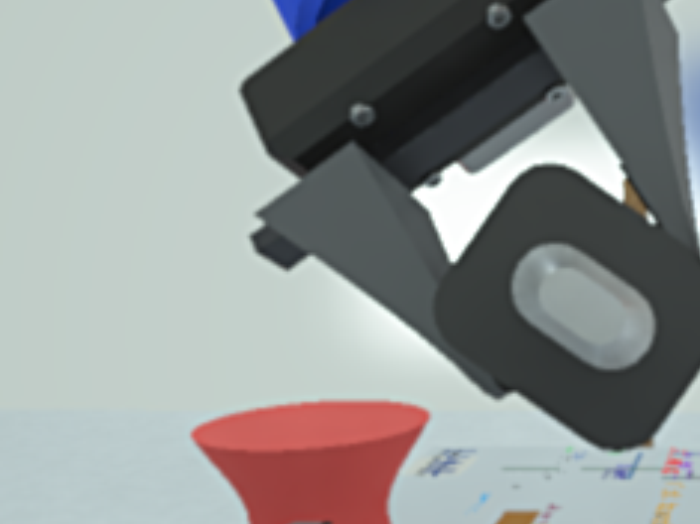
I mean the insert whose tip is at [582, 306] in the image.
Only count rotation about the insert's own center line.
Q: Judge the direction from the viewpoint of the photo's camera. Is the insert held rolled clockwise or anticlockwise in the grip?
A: anticlockwise
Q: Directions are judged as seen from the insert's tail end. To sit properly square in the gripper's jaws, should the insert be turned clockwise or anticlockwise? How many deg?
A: 21 degrees anticlockwise
